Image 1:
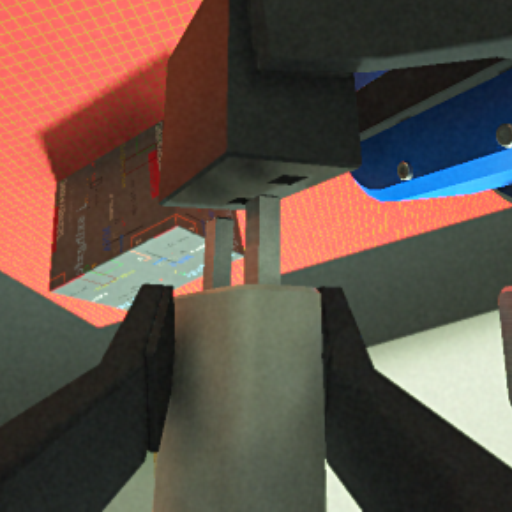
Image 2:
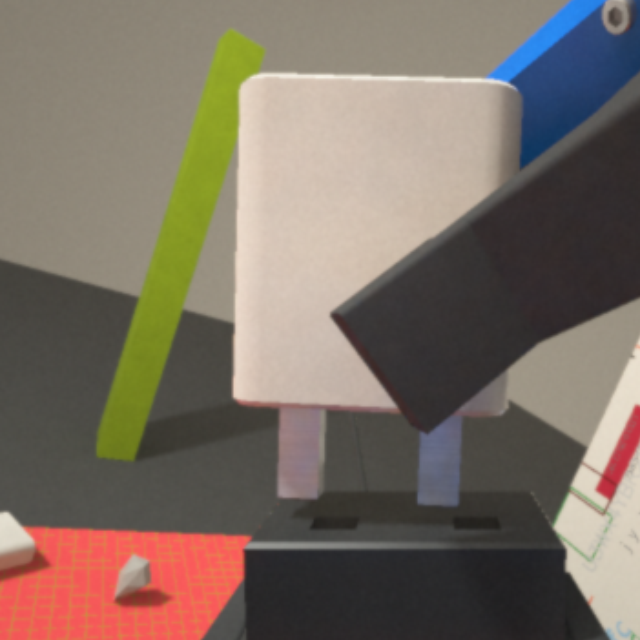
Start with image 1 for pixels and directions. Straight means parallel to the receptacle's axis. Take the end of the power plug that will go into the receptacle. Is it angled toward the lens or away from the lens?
Away from the lens
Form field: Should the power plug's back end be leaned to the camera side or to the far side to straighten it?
The back end should be leaned 3.2° to the far side.
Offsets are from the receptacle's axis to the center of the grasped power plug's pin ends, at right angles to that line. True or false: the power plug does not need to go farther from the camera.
True
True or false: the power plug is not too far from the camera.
False
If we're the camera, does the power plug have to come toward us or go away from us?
toward us
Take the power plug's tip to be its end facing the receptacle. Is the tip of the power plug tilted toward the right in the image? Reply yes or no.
yes
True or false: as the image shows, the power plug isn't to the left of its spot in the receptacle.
False
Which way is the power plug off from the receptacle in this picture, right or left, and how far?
Left, 4.6 mm
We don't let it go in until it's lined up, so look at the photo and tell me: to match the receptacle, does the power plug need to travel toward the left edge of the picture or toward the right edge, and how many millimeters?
Toward the right edge, 4.6 mm
